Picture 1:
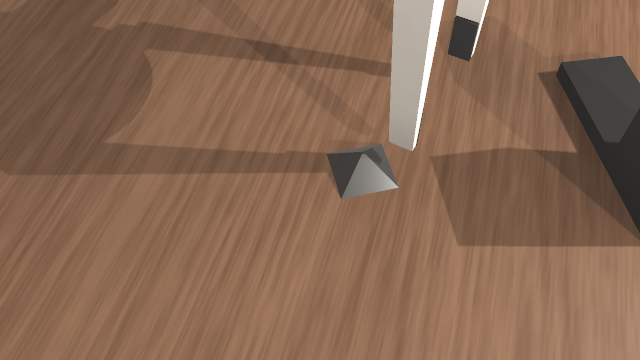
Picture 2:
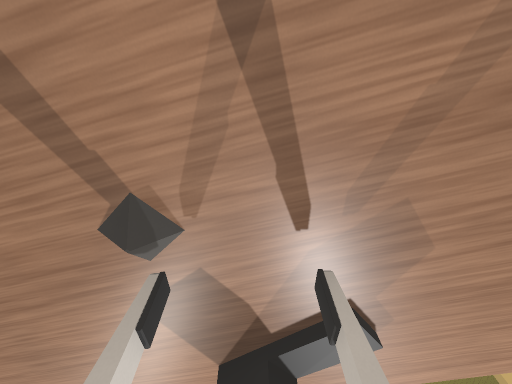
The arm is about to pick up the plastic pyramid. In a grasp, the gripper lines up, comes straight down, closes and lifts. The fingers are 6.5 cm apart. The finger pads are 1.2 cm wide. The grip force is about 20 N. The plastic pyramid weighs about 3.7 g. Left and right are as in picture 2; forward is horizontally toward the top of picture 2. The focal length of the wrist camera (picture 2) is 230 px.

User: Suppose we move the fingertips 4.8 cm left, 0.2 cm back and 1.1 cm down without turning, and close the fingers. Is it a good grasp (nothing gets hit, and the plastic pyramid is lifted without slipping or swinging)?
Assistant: No.

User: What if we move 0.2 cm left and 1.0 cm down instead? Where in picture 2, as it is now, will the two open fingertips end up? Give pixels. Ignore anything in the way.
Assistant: (170, 263) and (306, 260)

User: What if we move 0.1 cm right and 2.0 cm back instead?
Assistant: (178, 308) and (312, 306)

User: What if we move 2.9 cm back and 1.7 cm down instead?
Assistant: (187, 290) and (302, 288)

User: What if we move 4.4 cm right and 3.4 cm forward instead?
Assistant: (270, 218) and (444, 215)
